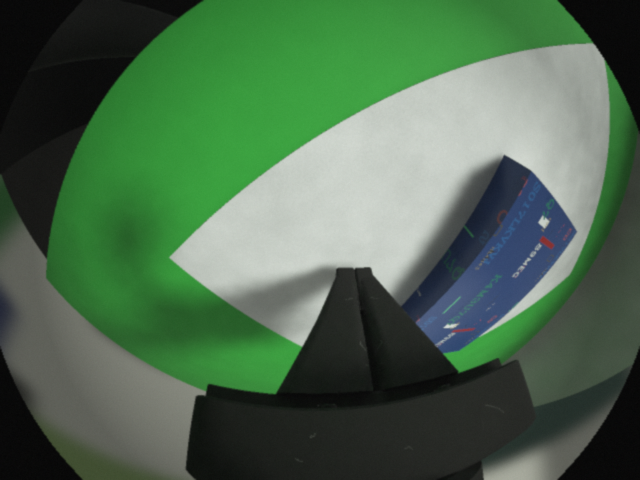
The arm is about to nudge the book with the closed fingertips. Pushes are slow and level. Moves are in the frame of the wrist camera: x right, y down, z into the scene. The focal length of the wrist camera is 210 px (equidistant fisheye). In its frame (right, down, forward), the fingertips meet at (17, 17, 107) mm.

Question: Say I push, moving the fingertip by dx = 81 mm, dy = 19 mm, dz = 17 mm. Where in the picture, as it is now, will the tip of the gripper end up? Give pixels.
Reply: (458, 290)

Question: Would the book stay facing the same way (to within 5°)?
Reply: Yes.
